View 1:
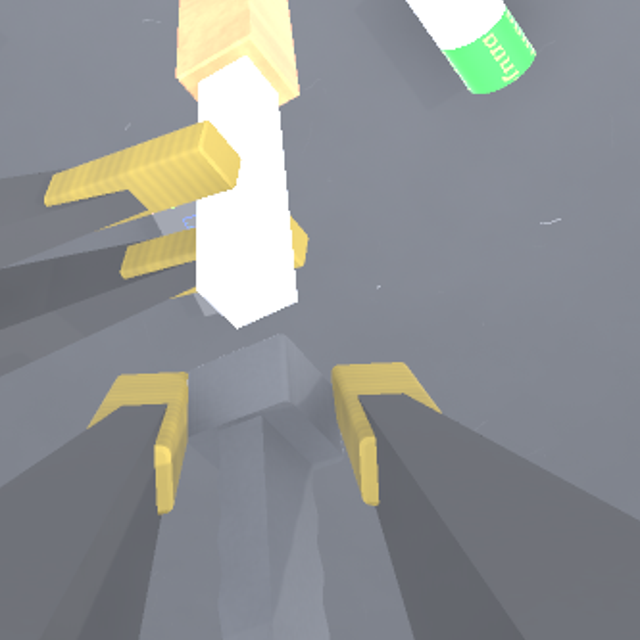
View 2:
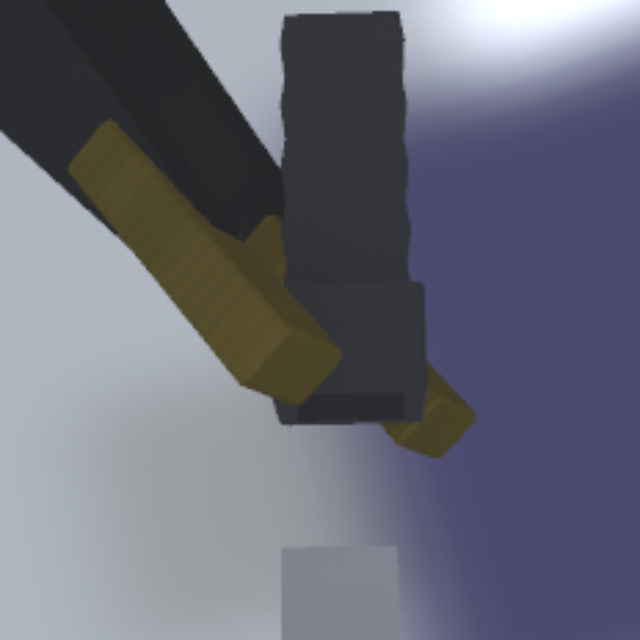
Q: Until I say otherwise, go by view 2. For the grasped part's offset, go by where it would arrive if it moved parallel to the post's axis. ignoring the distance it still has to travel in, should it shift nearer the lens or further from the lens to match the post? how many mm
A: nearer the lens, 1 mm
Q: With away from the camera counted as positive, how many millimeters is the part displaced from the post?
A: 1 mm
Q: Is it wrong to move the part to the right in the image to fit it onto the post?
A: Yes
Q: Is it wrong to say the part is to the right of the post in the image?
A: No
